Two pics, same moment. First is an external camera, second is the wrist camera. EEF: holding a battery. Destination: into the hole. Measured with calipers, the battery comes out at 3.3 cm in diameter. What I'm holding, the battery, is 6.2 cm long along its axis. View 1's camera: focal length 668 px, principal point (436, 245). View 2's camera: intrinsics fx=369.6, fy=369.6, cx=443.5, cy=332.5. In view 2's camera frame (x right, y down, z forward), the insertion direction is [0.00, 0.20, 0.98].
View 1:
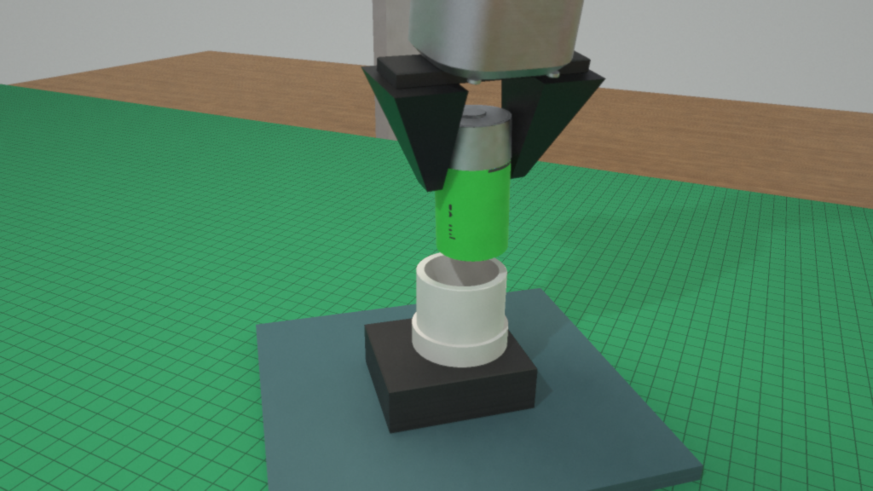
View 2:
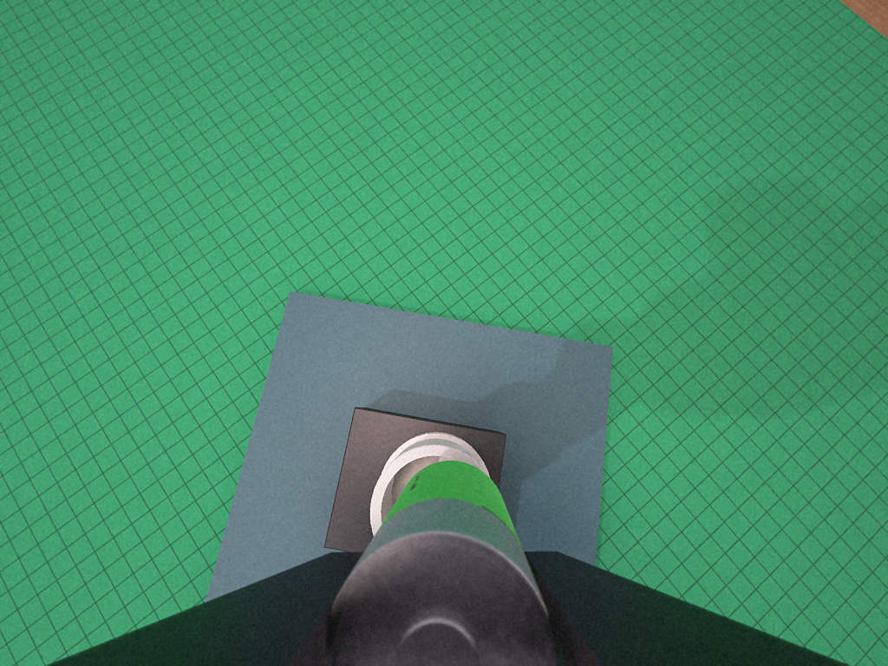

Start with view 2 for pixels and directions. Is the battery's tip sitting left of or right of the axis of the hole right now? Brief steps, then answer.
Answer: Leading end at (451, 517), hole at (433, 510)
Gap along the axis ≈ 10.9 mm
Pushed straight in, it lands at (450, 508)
Its miss has a component of 16.8 px right
Scale that way ≈ 3.04 px/mm
Offset = 16.8 / 3.04 = 5.5 mm
Answer: right

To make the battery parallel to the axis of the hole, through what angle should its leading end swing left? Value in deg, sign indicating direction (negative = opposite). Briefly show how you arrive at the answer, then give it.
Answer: Leading end at (451, 517)
50 mm back along its center line: (442, 614)
If it were straight, that would be at (458, 602)
The difference has a component of 16.0 px left
At about 5.97 px/mm, that's 16.0 / 5.97 = 2.7 mm
Its back end leans asin(2.7 / 50) = 3° that way, so its leading end points right
Answer: 3

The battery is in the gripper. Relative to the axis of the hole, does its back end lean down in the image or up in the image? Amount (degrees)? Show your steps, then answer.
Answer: Leading end at (451, 517)
50 mm back along its center line: (442, 614)
If it were straight, that would be at (458, 602)
The difference has a component of 12.1 px down in the image
At about 6.75 px/mm, that's 12.1 / 6.75 = 1.8 mm
Its back end leans asin(1.8 / 50) = 2° that way, so its leading end points up in the image
Answer: down, 2°

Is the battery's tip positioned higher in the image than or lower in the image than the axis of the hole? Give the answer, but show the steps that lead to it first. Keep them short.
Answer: Leading end at (451, 517), hole at (433, 510)
Gap along the axis ≈ 10.9 mm
Pushed straight in, it lands at (450, 508)
Its miss has a component of 2.8 px up in the image
Scale that way ≈ 3.27 px/mm
Offset = 2.8 / 3.27 = 0.9 mm
Answer: higher
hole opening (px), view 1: (461, 269)
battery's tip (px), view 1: (472, 244)
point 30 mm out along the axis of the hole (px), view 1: (463, 208)
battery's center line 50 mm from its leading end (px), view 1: (472, 140)
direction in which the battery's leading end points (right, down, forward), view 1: [0.02, 0.89, 0.46]
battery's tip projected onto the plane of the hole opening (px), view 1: (471, 266)

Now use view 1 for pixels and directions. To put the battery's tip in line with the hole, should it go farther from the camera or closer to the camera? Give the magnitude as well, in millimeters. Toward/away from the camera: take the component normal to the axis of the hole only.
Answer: closer, 3.4 mm

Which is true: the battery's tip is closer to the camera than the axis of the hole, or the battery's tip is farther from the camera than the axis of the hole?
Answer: farther

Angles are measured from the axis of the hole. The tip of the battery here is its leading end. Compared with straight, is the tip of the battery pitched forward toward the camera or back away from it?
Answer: The tip is pitched back away from the camera.

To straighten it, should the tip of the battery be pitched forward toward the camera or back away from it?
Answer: The tip should be pitched forward toward the camera.

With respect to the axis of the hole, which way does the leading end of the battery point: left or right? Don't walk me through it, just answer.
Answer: right

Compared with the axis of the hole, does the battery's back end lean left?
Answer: yes
